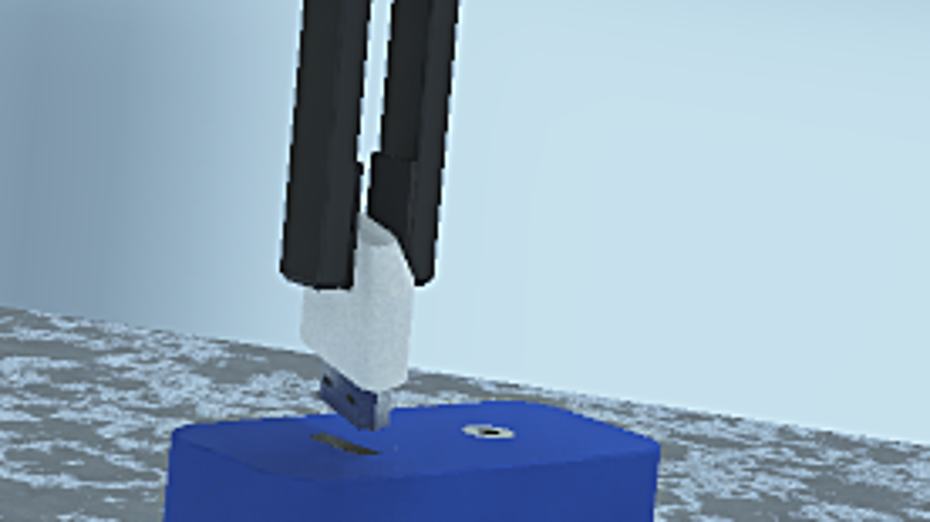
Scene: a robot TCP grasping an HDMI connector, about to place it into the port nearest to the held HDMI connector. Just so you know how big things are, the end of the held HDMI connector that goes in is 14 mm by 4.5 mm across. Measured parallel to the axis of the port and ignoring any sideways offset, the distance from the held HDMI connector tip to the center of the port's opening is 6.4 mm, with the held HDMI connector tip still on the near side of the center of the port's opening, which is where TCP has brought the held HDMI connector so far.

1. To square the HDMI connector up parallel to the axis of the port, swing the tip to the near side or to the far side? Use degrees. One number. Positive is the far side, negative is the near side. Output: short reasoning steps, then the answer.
If it were straight, the HDMI connector would be seen about 78° from end-on
It's seen about 58° from end-on
Its top leans 78 - 58 = 20° to the near side, so its tip points to the far side
So: -20
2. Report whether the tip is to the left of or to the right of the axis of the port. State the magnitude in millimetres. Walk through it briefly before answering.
Tip at x=349, y=410, port at x=342, y=444
Gap along the axis ≈ 6.4 mm
Pushed straight in, it lands at x=345, y=451
Its miss has a component of 3.6 px right
Scale that way ≈ 6.54 px/mm
Offset = 3.6 / 6.54 = 0.6 mm
So: Right, 0.6 mm
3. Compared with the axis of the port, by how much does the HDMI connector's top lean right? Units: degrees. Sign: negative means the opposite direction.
-1
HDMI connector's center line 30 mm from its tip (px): x=361, y=238
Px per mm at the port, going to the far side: 1.4
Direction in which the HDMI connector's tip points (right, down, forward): [-0.08, 0.89, 0.46]
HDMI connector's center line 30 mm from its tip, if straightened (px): x=368, y=216
